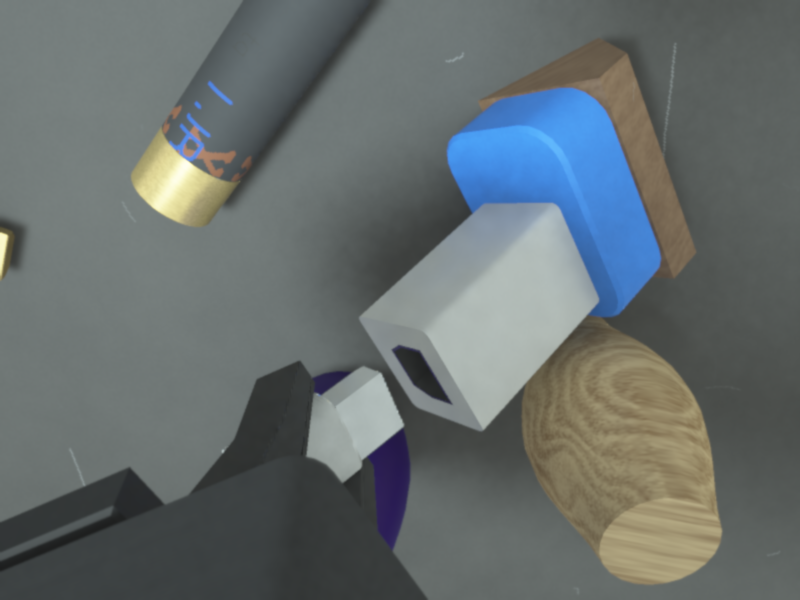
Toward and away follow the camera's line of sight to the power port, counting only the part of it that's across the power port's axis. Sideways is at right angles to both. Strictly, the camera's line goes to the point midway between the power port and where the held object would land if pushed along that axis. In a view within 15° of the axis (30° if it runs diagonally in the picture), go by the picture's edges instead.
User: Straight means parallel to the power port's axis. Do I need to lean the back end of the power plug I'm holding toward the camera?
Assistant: No.
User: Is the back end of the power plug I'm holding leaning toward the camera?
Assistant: Yes.
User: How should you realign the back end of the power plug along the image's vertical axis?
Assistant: Tilt it down
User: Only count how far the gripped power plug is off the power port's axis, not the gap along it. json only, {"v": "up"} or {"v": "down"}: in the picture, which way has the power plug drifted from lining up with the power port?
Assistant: {"v": "up"}
